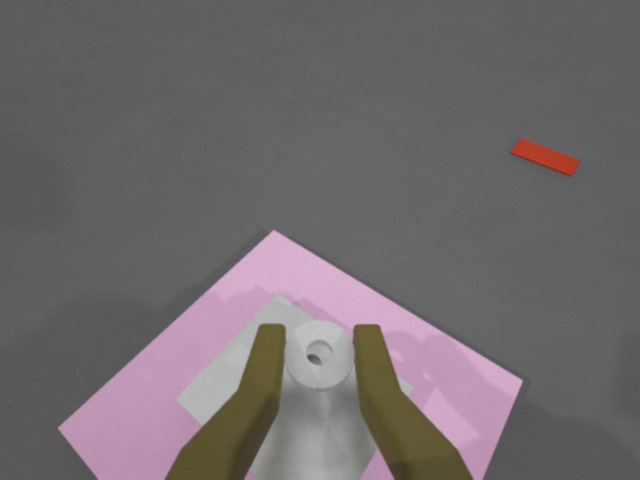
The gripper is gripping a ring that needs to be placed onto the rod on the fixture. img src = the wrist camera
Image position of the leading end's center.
(319, 357)
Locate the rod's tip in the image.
(310, 363)
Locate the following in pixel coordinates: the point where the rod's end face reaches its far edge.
(310, 355)
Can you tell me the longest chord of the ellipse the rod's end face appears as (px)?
17
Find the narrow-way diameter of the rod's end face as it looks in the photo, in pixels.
17
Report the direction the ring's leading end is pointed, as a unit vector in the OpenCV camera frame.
[0.00, 0.63, 0.78]
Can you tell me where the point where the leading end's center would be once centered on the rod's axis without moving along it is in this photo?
(309, 356)
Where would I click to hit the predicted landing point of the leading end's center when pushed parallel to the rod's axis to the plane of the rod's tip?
(319, 363)
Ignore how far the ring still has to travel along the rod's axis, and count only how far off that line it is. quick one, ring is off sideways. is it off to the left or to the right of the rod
to the right
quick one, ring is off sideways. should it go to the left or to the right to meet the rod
to the left
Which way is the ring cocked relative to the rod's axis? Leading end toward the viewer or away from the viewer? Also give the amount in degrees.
0°
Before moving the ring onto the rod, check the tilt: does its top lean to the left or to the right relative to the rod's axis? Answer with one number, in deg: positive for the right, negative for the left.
1
